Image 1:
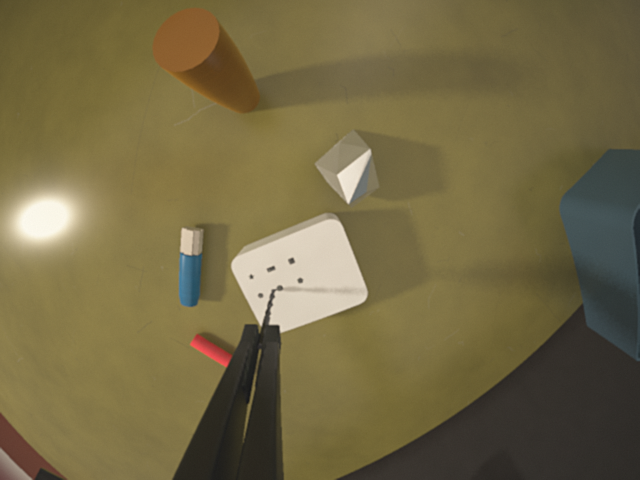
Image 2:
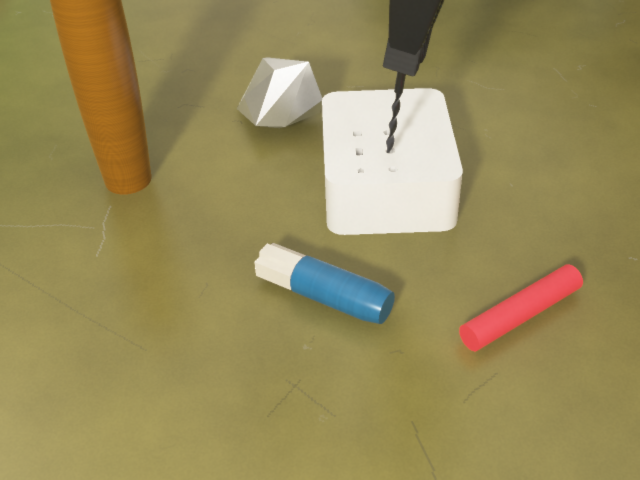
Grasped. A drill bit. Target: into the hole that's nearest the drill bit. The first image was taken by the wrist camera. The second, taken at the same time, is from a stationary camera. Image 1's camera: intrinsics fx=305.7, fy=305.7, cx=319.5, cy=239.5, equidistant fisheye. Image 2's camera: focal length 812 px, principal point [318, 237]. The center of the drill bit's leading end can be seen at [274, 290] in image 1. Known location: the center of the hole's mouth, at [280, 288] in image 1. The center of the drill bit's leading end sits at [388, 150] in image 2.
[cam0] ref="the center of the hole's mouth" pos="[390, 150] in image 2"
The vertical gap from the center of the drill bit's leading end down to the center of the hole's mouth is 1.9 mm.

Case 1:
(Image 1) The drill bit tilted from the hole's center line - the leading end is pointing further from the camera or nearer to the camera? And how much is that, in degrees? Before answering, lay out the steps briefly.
Leading end at [274, 290]
30 mm back along its center line: [266, 322]
If it were straight, that would be at [266, 315]
The difference has a component of 6.6 px further from the camera
At about 1.95 px/mm, that's 6.6 / 1.95 = 3.4 mm
Its rear end leans asin(3.4 / 30) = 7° that way, so its leading end points nearer to the camera
=> 7° nearer
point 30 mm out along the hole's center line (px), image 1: [273, 313]
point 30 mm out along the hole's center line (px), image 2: [392, 80]
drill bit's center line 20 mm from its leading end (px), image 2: [395, 106]
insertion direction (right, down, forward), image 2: [0.03, 0.75, 0.67]
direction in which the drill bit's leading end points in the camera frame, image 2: [-0.07, 0.71, 0.70]
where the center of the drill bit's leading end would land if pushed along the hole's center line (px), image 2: [388, 155]
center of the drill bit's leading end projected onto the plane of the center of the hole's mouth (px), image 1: [274, 288]
